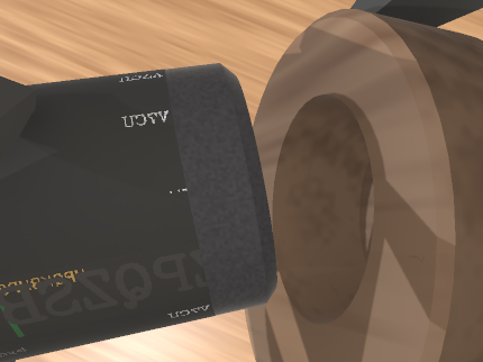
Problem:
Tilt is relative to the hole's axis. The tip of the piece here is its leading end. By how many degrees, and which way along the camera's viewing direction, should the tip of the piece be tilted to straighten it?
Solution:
15° away from the camera
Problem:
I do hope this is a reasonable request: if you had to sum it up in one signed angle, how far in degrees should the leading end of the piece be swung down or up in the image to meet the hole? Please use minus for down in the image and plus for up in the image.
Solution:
-12°
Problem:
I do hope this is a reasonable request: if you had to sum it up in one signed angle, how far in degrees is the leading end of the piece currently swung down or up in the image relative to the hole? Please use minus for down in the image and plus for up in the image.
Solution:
+12°
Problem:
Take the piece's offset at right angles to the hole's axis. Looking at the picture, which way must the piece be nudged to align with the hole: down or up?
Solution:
Down
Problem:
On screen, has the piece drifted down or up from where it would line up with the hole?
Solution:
Up
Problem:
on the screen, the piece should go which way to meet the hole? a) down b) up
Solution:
a
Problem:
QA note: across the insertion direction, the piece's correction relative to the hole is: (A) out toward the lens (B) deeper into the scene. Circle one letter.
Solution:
B
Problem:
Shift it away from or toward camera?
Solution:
Away
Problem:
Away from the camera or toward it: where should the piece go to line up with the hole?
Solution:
Away from it
